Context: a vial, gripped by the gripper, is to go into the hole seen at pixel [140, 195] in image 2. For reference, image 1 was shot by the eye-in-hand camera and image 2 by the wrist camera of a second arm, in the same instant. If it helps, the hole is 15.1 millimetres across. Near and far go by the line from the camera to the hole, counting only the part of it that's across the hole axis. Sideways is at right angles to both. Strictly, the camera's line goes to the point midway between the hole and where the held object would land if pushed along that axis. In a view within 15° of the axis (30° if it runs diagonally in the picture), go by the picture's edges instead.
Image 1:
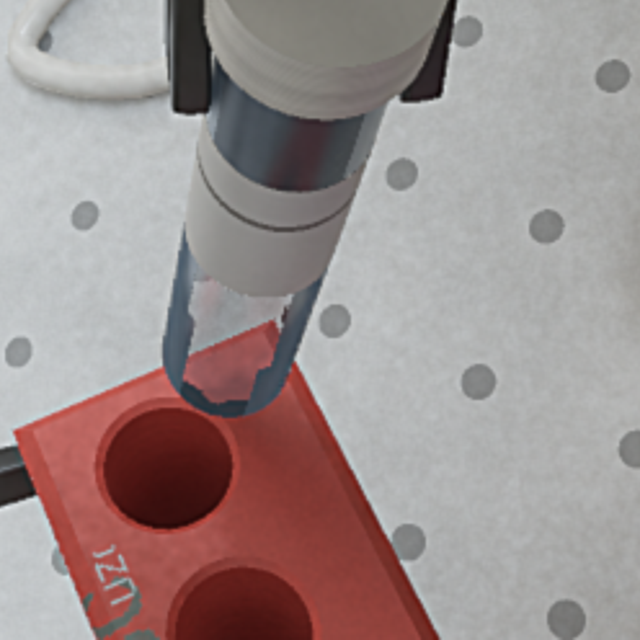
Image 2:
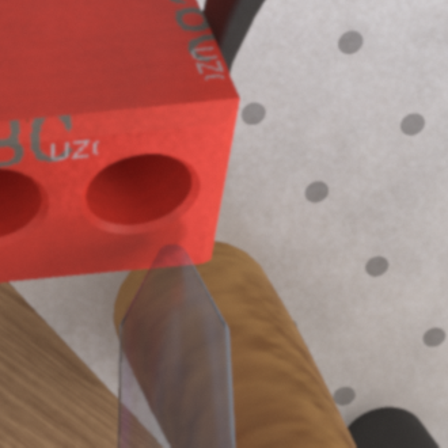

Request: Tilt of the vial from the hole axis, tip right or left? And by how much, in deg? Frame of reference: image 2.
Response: 14° right
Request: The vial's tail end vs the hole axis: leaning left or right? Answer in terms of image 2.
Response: Left
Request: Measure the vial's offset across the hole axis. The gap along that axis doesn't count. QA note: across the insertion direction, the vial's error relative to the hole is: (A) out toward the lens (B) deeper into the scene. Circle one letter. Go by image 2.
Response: B
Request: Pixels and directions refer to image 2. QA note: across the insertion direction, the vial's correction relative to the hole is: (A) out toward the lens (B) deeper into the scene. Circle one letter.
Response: A
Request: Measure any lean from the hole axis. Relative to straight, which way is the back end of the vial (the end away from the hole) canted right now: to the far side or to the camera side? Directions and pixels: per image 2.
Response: Far side
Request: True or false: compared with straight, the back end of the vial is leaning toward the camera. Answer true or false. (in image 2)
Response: false
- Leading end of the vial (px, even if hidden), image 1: (217, 387)
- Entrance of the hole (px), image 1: (166, 464)
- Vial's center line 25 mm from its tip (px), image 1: (236, 318)
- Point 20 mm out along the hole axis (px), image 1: (144, 384)
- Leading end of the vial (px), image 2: (172, 251)
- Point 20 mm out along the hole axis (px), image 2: (177, 312)
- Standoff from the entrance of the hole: 4 mm
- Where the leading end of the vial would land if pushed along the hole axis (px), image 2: (166, 232)
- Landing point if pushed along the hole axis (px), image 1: (220, 401)
